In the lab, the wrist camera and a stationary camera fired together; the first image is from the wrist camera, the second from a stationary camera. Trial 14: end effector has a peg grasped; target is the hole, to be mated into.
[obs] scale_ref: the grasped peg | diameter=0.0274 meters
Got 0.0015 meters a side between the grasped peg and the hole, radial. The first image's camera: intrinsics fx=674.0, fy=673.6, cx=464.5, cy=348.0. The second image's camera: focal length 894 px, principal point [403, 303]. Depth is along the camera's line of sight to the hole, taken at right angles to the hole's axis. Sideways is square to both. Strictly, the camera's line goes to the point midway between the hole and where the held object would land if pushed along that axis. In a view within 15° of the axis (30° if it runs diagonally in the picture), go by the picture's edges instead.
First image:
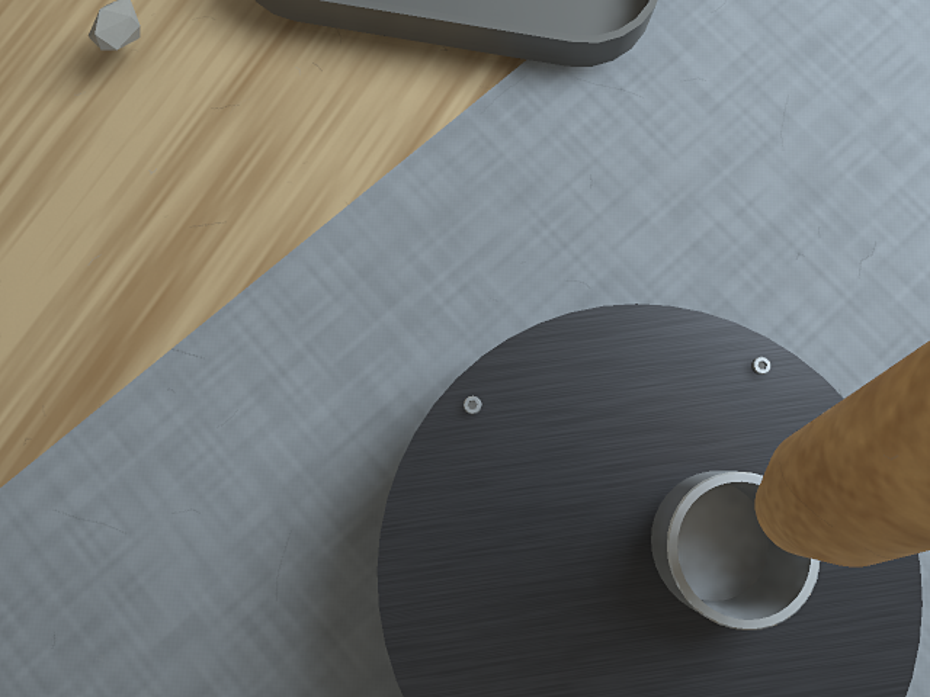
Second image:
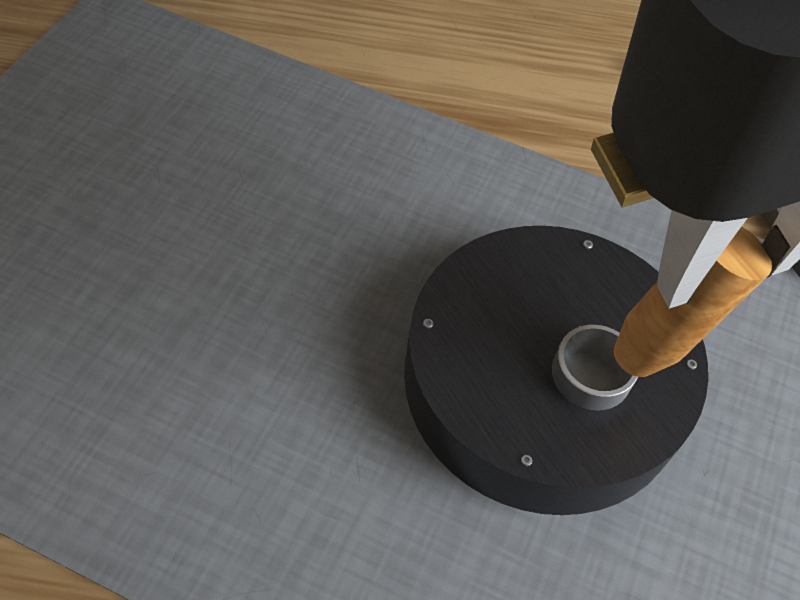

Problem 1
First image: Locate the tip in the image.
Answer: [797, 512]
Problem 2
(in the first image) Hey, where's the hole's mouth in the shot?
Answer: [744, 549]
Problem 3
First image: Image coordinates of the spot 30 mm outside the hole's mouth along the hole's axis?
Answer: [811, 569]
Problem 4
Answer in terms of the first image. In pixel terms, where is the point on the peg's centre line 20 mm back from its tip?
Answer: [847, 489]
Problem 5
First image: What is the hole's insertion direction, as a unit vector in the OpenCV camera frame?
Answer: [0.00, 0.17, 0.99]
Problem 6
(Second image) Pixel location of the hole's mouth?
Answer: [599, 359]
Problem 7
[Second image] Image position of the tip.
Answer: [633, 358]
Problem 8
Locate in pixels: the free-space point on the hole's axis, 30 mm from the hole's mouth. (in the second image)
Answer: [618, 322]
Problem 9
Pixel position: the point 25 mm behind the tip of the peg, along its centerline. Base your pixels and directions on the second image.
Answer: [666, 323]
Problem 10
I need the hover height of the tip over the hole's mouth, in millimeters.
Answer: 9.2
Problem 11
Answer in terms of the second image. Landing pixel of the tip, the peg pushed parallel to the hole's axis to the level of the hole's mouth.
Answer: [627, 368]
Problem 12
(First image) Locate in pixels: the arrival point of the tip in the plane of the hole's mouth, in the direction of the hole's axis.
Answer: [778, 509]
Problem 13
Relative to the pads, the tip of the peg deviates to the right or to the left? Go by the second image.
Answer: left
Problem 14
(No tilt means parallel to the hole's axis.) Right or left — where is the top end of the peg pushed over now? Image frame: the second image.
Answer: It is pushed over to the right.
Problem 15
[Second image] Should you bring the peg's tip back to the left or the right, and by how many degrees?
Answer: The right, 10°
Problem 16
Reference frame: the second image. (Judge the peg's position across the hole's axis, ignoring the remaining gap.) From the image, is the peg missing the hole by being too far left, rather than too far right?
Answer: No
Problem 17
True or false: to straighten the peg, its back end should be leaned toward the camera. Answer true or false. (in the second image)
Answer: true
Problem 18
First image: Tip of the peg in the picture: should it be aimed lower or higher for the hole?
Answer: higher
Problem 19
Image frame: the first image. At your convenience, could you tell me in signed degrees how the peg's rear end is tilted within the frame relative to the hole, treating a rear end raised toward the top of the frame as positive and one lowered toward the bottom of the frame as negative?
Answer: +16°
